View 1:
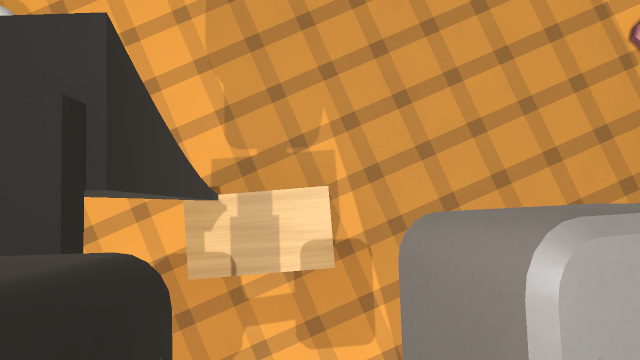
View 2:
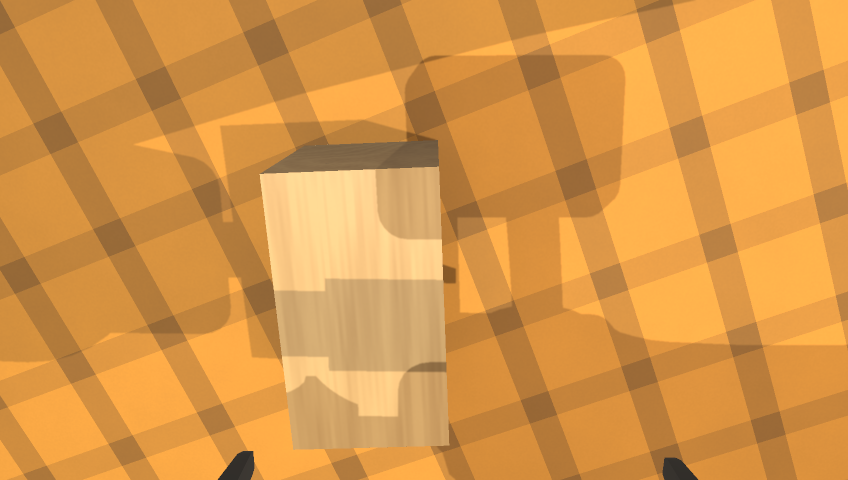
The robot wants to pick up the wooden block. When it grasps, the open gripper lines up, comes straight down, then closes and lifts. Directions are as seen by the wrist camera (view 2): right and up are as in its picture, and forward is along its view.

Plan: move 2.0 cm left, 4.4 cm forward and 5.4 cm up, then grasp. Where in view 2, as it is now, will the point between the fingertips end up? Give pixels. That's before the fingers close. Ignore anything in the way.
(367, 179)

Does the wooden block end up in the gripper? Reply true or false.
true
